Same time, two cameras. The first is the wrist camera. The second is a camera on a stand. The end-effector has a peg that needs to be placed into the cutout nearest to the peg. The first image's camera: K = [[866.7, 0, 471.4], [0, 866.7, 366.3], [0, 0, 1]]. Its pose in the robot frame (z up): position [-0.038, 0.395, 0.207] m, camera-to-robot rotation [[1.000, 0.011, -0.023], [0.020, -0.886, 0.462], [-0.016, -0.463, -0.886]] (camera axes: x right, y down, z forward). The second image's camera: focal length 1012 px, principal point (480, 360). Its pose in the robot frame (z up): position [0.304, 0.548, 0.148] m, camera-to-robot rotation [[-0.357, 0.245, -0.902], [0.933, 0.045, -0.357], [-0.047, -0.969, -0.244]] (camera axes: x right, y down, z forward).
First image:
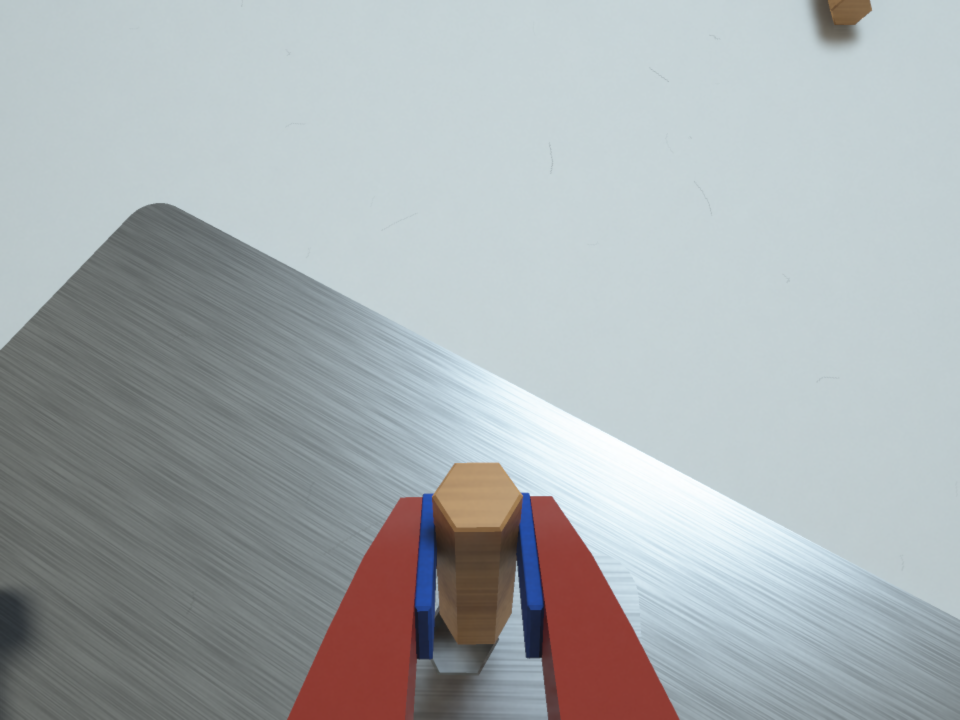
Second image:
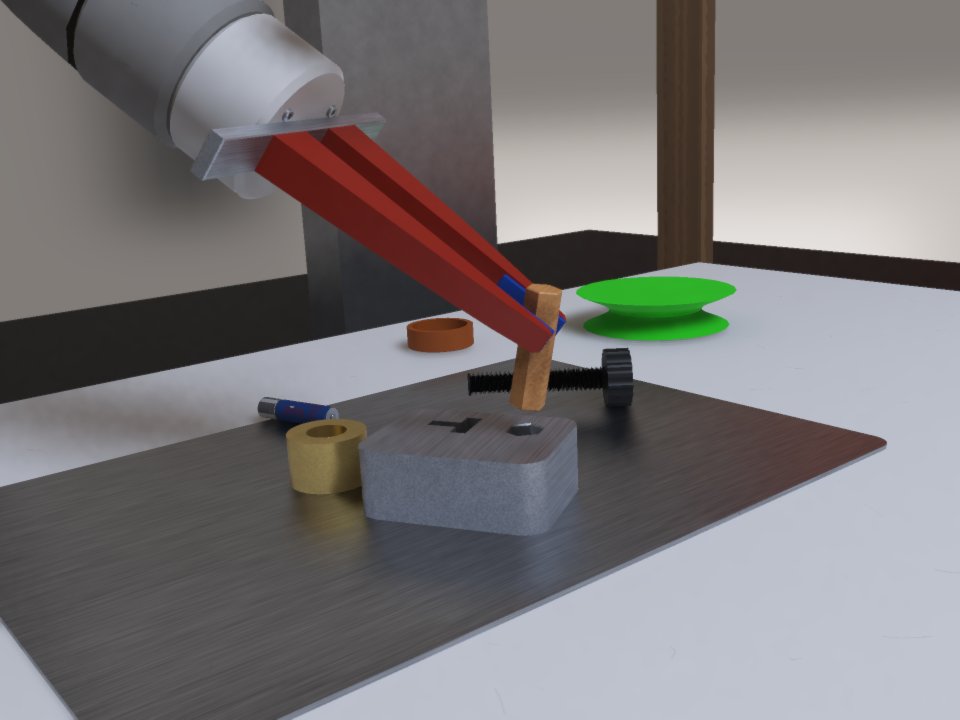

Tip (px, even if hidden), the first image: (475, 614)
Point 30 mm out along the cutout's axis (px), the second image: (521, 353)

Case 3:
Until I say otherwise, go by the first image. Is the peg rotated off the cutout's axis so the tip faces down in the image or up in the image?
Down

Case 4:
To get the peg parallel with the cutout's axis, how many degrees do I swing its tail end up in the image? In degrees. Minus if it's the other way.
-11
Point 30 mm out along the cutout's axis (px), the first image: (454, 606)

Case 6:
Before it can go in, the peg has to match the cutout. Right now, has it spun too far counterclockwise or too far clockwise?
counterclockwise
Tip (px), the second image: (526, 405)

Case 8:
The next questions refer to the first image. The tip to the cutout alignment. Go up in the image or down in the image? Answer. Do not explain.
Down

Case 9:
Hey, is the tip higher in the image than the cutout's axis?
Yes

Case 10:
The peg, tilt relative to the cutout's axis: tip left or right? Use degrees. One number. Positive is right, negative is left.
-1

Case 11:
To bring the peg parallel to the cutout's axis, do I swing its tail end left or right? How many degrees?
Left, 1°
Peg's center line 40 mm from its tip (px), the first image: (477, 512)
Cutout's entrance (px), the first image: (459, 638)
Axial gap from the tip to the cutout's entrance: 10.9 mm
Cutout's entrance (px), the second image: (524, 429)
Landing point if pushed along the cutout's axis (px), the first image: (476, 625)

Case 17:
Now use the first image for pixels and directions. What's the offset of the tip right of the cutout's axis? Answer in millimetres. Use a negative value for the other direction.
3.5
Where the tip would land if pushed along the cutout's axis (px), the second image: (527, 432)

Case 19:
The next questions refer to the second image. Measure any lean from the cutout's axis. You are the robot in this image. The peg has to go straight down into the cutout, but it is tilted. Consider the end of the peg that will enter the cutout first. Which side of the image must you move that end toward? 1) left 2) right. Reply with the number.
2
